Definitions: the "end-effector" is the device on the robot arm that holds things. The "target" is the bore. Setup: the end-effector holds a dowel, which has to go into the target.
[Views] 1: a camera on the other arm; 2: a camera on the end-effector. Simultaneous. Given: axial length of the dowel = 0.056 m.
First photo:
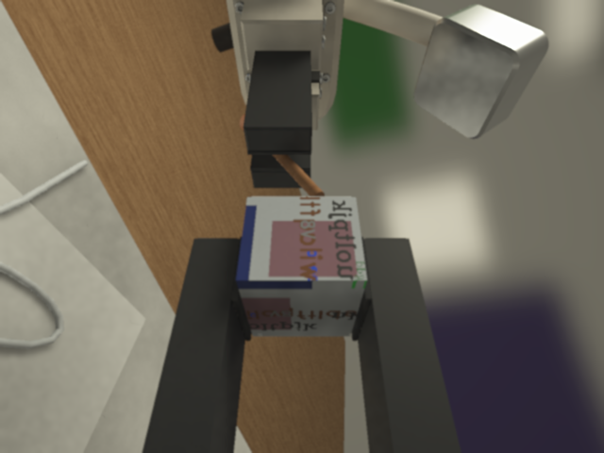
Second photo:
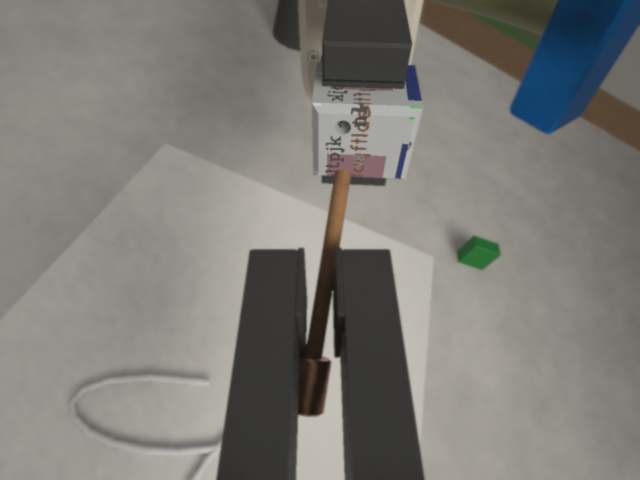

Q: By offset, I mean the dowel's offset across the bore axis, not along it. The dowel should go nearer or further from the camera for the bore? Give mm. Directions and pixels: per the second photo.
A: Nearer, 1.1 mm.
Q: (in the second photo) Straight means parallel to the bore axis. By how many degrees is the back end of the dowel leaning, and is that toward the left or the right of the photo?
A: 6°, toward the left.
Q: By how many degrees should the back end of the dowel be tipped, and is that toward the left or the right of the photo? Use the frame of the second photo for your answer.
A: 6°, toward the right.
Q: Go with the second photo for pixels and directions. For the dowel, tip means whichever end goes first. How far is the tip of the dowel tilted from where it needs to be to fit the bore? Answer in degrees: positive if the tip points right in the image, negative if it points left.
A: +6°
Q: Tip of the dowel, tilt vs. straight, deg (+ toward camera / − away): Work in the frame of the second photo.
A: 29°
